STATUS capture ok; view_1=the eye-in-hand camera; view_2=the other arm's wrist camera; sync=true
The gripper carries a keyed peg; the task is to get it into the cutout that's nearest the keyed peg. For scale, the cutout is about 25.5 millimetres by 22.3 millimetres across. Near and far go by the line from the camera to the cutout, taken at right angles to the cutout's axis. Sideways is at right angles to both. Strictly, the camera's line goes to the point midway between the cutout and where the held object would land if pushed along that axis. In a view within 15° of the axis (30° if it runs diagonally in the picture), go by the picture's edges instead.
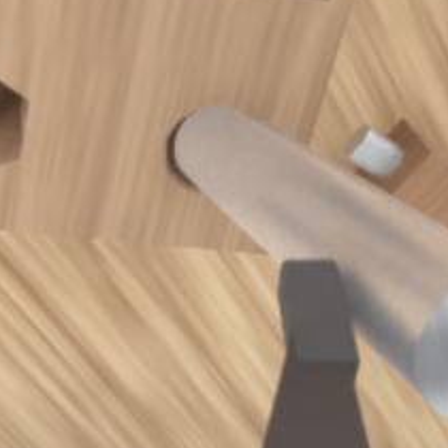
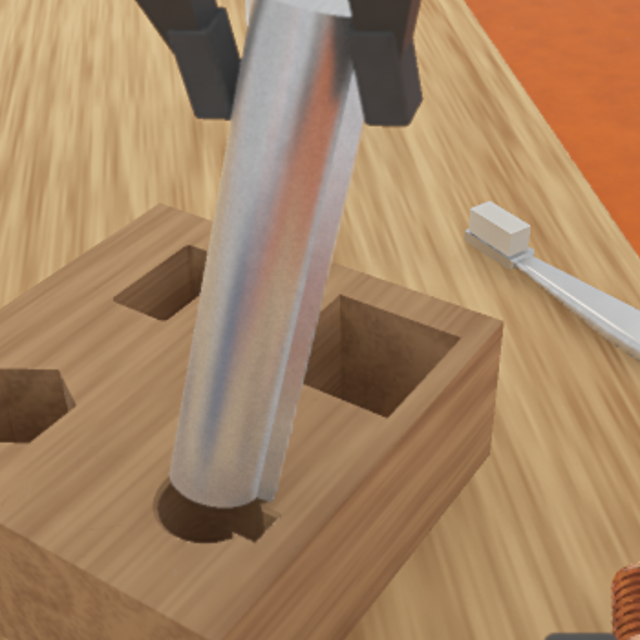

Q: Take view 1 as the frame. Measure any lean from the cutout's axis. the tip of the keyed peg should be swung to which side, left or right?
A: right
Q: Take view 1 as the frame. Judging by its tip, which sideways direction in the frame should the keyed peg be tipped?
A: Right
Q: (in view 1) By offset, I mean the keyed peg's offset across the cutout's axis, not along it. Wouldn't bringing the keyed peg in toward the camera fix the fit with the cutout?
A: No
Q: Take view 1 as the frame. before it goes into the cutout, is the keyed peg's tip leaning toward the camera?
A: no
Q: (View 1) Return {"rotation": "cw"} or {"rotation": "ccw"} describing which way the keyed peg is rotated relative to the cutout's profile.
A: {"rotation": "ccw"}
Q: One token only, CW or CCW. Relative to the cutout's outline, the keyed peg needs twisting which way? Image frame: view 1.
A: CW
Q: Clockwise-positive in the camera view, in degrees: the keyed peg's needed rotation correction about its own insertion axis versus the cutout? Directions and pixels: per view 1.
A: 22°
